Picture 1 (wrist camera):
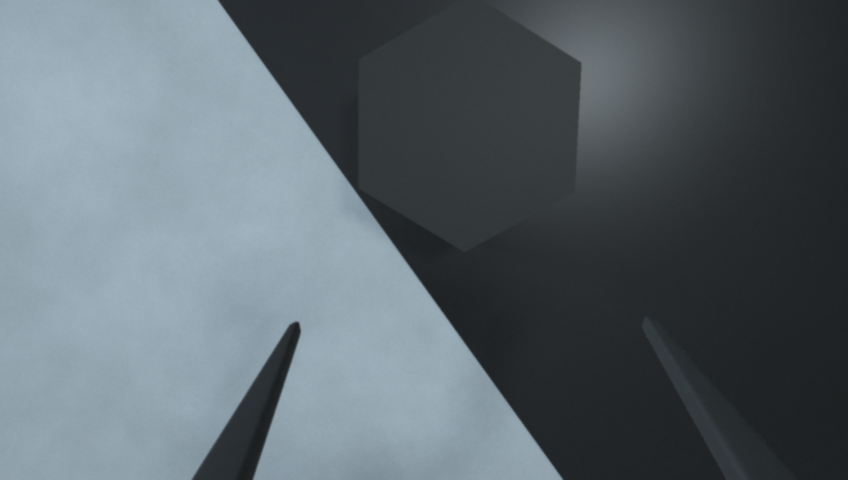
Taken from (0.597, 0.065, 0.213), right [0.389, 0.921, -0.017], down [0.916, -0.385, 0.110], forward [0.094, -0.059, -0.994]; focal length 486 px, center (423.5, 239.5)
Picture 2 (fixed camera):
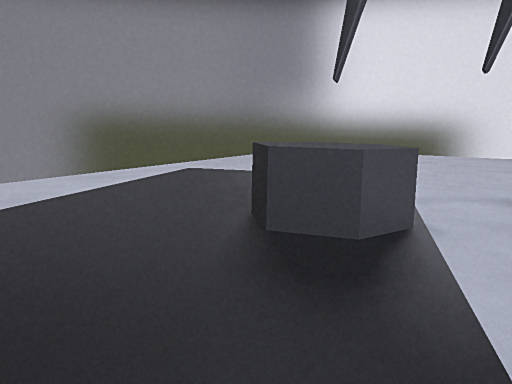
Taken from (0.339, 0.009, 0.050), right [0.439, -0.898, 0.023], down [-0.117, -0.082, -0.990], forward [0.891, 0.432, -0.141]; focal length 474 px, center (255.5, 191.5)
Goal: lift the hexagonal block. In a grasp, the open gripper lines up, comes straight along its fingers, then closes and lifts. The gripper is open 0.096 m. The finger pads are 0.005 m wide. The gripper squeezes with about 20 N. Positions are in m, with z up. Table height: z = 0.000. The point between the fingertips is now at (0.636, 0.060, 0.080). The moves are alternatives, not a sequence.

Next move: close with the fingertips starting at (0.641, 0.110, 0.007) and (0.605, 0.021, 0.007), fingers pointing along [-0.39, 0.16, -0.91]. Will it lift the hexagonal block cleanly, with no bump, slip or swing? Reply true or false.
false

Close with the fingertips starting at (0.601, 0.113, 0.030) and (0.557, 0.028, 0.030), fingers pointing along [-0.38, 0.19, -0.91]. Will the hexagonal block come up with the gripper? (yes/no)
no

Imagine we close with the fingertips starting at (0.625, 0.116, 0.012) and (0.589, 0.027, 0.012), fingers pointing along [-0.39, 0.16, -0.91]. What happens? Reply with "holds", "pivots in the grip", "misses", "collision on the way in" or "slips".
slips

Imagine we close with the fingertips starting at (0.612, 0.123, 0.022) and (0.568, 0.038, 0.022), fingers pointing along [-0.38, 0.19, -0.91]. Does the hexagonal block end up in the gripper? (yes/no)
yes

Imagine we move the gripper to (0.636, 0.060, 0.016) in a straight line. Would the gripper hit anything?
No.

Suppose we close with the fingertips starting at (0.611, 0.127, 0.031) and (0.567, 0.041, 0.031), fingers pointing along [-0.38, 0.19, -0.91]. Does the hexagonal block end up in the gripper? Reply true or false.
true
